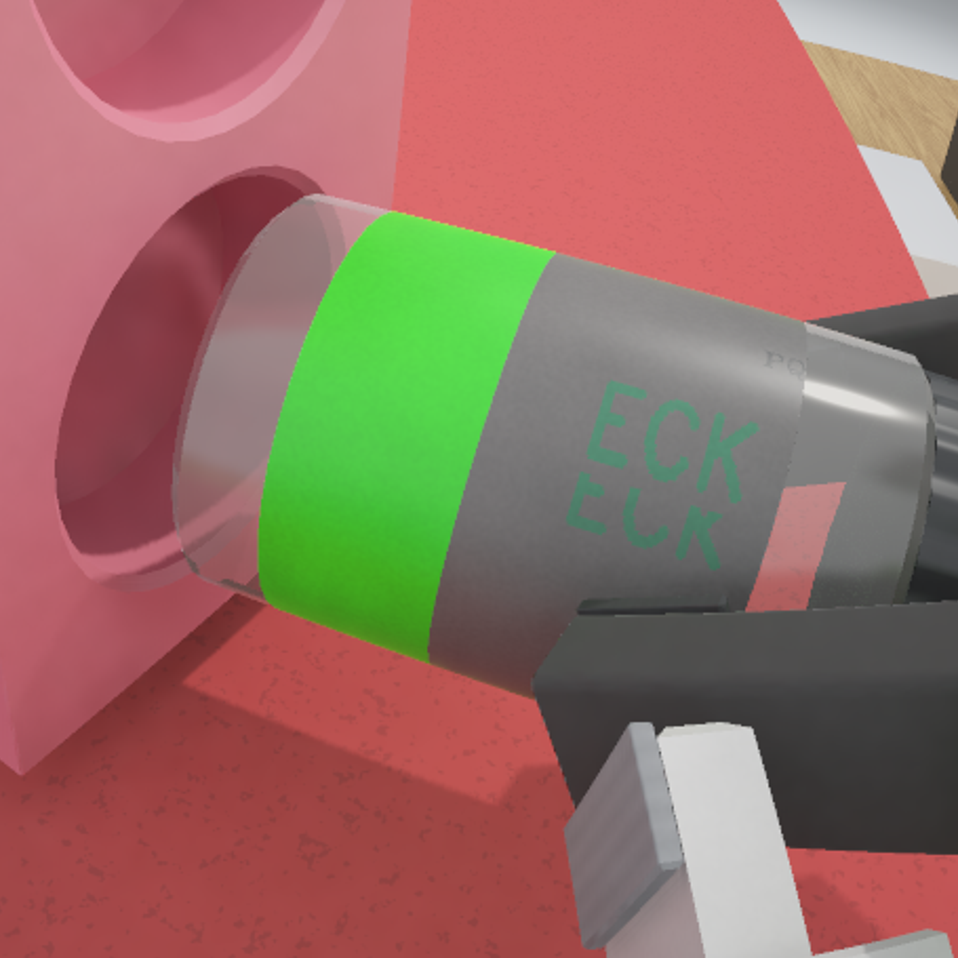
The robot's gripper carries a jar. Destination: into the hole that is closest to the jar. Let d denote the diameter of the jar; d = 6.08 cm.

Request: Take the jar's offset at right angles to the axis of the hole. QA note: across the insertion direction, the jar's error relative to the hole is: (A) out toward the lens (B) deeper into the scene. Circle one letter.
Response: A

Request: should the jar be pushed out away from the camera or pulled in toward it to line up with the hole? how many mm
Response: pushed out away from the camera, 2.1 mm

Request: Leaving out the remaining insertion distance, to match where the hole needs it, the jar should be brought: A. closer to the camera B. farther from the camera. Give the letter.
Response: B

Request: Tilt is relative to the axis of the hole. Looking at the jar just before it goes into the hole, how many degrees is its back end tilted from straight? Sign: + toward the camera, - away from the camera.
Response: -9°

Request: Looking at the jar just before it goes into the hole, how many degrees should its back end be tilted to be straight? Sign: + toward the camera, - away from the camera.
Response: +9°

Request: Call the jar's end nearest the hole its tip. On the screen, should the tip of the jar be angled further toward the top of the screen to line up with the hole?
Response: Yes

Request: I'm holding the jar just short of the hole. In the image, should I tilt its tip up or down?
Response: Up

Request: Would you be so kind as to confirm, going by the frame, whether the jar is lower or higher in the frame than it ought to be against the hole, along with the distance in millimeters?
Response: Higher, 3.0 mm
